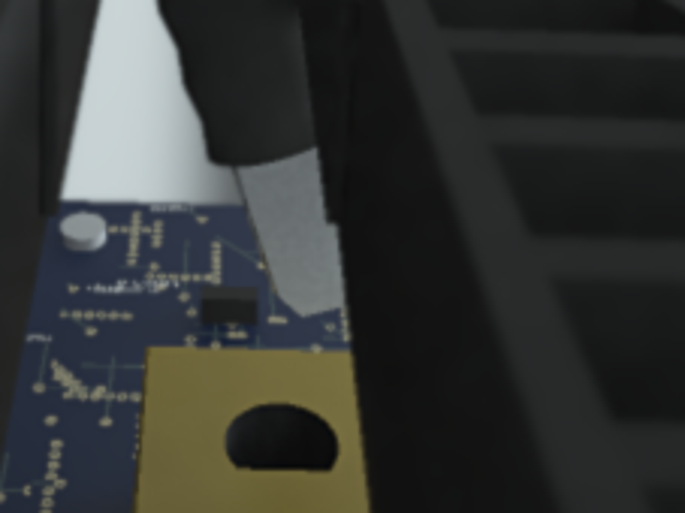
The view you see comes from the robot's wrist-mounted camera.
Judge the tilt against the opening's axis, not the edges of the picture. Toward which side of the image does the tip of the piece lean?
Right

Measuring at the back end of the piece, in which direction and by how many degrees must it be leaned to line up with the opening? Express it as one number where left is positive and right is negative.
-19°

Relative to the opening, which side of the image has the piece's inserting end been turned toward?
Right

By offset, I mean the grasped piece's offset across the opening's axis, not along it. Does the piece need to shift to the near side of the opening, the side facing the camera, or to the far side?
near

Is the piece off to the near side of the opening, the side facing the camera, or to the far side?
far

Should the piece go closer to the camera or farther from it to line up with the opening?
Closer

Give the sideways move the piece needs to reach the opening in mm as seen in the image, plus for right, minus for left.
-3 mm

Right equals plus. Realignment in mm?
-3 mm
